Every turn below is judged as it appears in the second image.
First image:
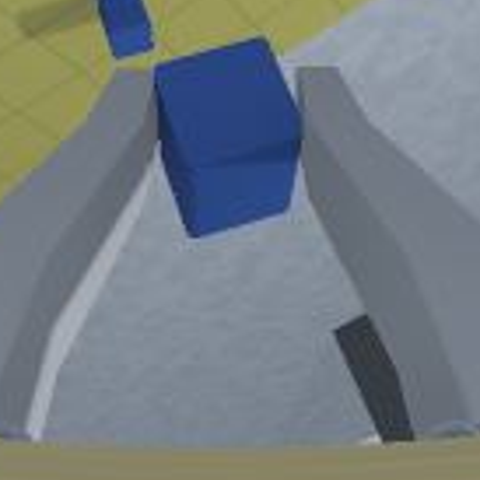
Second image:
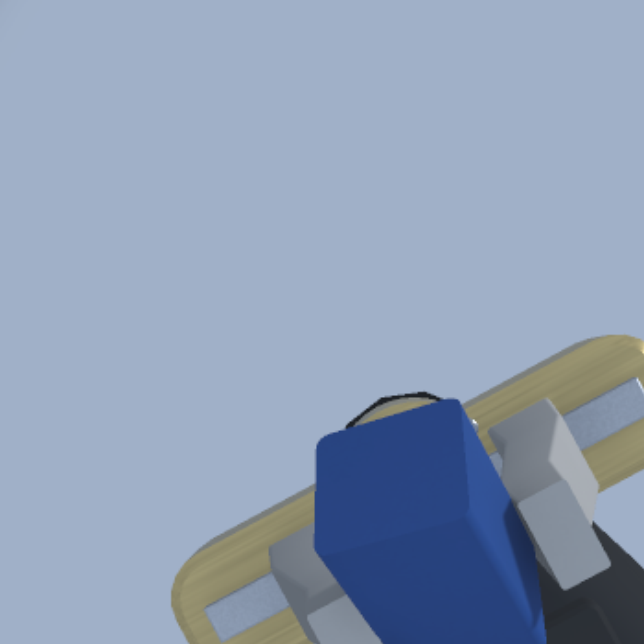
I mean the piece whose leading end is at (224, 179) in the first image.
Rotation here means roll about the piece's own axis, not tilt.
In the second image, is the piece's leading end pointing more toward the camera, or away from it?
toward
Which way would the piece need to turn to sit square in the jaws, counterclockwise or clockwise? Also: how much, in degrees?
18 degrees counterclockwise
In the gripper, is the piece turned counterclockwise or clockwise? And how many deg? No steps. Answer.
18 degrees clockwise
